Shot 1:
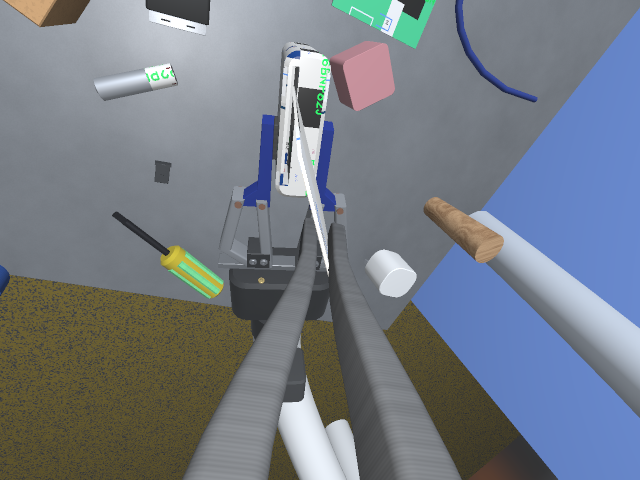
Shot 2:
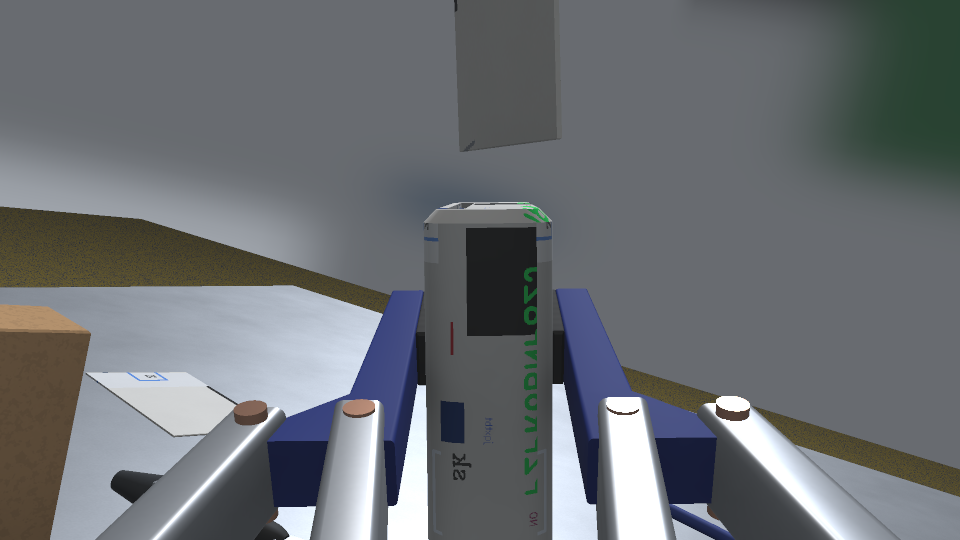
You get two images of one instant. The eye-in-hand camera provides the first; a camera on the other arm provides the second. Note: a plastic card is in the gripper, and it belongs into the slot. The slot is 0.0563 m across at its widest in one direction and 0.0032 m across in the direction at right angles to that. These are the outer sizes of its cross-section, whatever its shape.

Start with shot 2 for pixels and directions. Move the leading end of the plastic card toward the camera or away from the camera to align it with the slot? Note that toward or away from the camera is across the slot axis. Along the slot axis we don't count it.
Away
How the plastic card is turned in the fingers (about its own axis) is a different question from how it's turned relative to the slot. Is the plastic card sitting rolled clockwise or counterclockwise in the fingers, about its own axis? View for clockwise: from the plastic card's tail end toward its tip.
Counterclockwise
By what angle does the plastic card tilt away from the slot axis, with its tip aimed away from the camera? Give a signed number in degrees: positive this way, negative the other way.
1
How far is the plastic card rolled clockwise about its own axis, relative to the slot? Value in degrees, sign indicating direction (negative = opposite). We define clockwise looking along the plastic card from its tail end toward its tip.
-20
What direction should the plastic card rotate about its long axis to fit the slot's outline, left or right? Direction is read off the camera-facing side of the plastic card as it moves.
Left
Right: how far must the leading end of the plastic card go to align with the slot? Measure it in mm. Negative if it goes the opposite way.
-8
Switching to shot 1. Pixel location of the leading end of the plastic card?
(307, 148)
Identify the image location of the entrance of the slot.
(290, 131)
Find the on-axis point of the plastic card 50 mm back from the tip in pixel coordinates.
(315, 196)
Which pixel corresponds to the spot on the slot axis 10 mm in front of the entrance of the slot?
(291, 137)
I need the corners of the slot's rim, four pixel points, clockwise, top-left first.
(292, 65), (299, 66), (288, 184), (282, 184)
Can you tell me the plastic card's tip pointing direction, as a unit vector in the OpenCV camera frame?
[-0.08, -0.56, 0.82]
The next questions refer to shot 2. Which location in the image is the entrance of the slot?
(463, 205)
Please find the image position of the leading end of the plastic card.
(502, 146)
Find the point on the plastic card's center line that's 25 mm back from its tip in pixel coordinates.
(499, 14)
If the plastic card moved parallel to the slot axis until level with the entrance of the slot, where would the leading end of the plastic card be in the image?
(503, 205)
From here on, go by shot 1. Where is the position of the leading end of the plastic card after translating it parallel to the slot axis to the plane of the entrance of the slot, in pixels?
(305, 140)
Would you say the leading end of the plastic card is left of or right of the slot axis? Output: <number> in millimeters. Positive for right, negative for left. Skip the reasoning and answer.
7
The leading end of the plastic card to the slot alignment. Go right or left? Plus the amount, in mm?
Left, 7 mm
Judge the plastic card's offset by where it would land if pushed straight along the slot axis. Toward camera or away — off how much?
6 mm away from the camera.
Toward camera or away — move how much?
6 mm toward the camera.
